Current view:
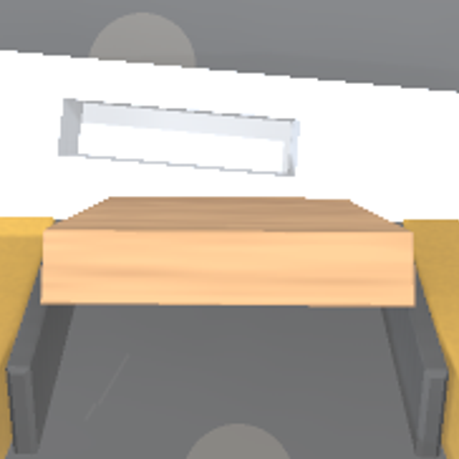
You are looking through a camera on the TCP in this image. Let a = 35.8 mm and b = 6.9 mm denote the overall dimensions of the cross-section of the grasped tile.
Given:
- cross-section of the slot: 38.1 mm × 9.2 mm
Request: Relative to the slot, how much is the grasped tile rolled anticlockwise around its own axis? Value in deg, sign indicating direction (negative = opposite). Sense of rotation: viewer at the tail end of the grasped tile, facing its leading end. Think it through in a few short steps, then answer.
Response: Across its leading end, its midline runs from (111, 218) to (345, 220)
Matched to the slot, that would run from (112, 208) to (345, 230)
So it's rolled about 5° anticlockwise
=> +5

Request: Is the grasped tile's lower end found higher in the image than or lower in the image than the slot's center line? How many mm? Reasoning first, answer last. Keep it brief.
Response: Leading end at (228, 219), slot at (178, 137)
Gap along the axis ≈ 3.3 mm
Pushed straight in, it lands at (228, 217)
Its miss has a component of 80.1 px toward the bottom of the picture
Scale that way ≈ 6.45 px/mm
Offset = 80.1 / 6.45 = 12.4 mm
=> Lower, 12.4 mm

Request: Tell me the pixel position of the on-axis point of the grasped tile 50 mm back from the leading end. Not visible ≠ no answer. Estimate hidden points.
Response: (228, 266)

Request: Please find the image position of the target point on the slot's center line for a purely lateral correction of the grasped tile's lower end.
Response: (177, 137)
